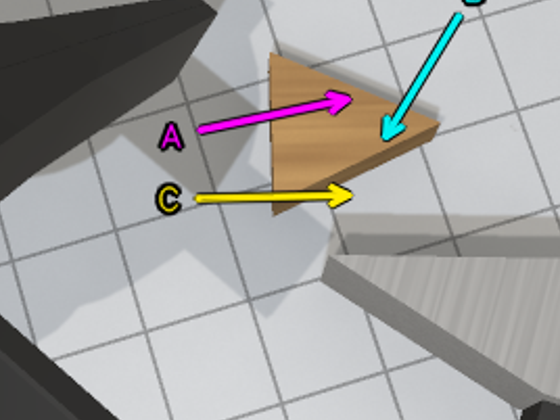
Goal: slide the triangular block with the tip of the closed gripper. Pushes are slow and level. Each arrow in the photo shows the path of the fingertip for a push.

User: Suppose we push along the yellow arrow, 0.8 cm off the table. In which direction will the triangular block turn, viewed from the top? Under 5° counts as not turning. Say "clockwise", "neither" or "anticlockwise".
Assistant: anticlockwise
